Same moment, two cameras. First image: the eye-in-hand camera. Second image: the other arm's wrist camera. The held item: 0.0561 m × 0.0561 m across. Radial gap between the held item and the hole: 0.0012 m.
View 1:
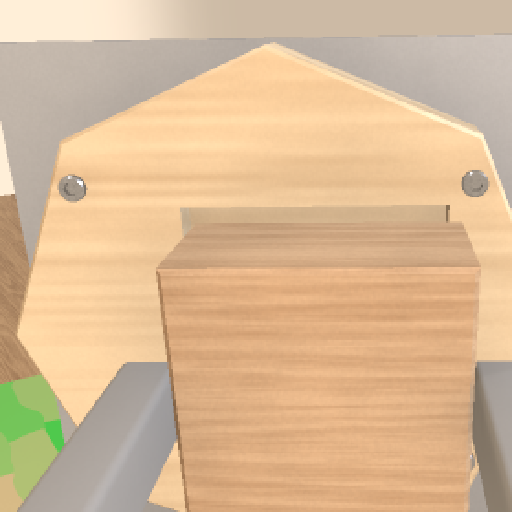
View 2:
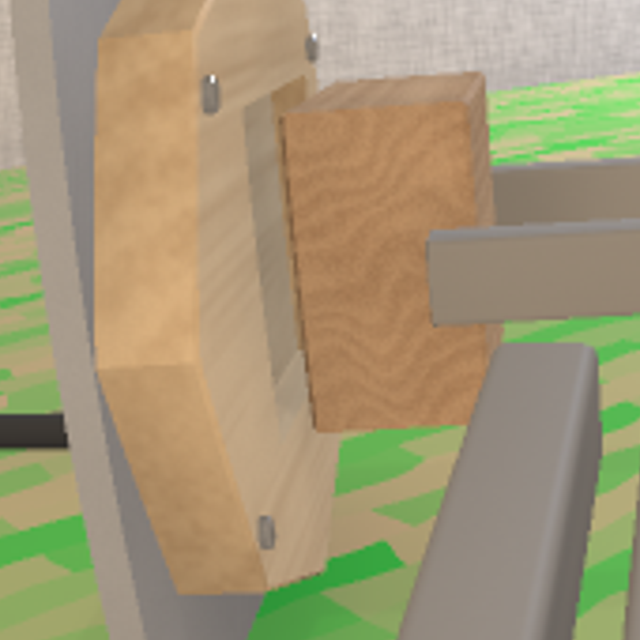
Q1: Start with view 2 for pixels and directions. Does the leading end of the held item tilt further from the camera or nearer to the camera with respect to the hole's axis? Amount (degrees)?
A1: 0 degrees

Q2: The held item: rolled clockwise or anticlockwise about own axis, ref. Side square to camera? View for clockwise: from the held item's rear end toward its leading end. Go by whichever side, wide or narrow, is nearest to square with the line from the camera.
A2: anticlockwise

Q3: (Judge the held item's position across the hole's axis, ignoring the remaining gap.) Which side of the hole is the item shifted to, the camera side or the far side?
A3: The far side, 3.5 mm.

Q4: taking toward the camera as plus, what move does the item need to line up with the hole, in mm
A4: +3.5 mm

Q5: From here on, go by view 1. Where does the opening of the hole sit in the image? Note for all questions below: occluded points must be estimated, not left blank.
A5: (319, 329)

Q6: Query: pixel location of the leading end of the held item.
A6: (332, 342)

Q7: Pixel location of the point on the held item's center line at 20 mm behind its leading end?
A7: (326, 383)

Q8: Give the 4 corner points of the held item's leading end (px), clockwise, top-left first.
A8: (201, 226), (457, 225), (448, 445), (223, 445)

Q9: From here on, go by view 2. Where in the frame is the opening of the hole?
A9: (291, 243)

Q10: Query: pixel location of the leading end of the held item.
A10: (320, 243)

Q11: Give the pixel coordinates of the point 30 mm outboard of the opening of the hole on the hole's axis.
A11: (449, 233)

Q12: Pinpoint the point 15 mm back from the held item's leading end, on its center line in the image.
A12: (398, 238)

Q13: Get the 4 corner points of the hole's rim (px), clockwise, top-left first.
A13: (242, 107), (305, 73), (332, 347), (281, 445)

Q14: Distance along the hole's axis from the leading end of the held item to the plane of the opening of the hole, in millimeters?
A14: 4.9 mm

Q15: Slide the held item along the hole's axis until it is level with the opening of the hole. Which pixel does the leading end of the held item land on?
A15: (295, 245)

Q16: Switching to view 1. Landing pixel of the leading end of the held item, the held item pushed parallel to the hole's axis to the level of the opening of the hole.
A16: (333, 333)

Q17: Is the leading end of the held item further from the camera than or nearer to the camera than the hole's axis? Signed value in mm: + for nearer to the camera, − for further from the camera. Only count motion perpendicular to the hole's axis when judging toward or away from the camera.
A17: -0.4

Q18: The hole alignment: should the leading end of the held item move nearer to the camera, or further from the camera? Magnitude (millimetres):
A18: 0.4 mm nearer
